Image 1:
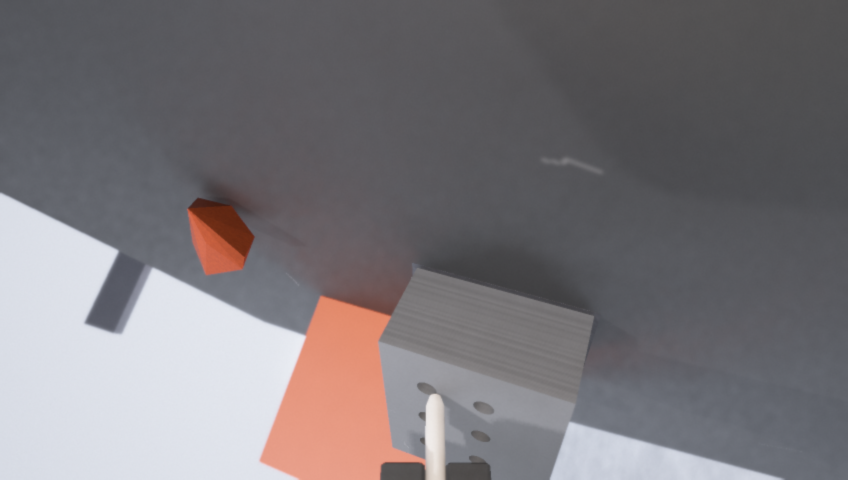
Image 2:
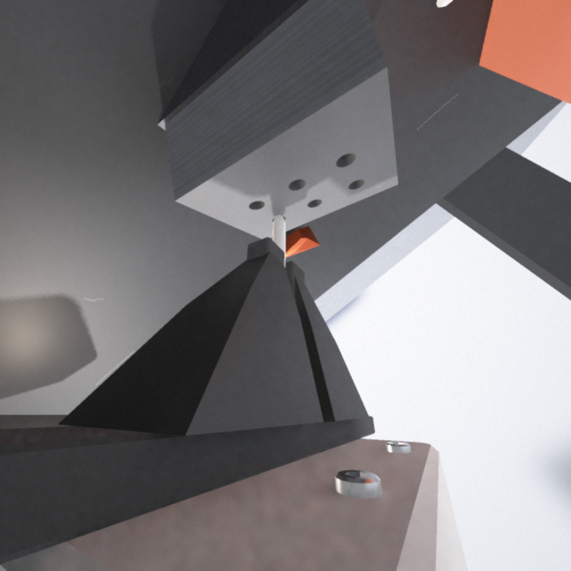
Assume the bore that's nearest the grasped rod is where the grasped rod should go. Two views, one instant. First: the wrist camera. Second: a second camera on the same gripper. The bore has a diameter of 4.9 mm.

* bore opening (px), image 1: [426, 388]
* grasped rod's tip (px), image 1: [435, 397]
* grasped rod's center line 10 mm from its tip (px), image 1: [435, 438]
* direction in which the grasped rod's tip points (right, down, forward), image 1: [0.01, -0.67, 0.74]
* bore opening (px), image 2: [278, 219]
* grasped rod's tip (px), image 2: [279, 217]
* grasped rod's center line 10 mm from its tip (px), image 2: [278, 241]
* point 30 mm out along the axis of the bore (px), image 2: [297, 304]
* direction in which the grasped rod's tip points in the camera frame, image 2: [0.01, -0.89, 0.46]
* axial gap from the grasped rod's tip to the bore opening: 0.06 cm
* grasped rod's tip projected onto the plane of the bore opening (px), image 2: [278, 216]
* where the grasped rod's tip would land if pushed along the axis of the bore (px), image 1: [436, 394]

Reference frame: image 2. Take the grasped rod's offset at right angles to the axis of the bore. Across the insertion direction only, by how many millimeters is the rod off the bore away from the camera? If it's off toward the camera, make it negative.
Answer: -2.6 mm

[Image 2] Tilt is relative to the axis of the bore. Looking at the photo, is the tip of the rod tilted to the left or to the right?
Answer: To the right.

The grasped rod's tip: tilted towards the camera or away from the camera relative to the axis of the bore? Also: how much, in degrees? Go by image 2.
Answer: 18.1 degrees away

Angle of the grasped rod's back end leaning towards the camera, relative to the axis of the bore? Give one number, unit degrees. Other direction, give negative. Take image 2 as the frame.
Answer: 18.1
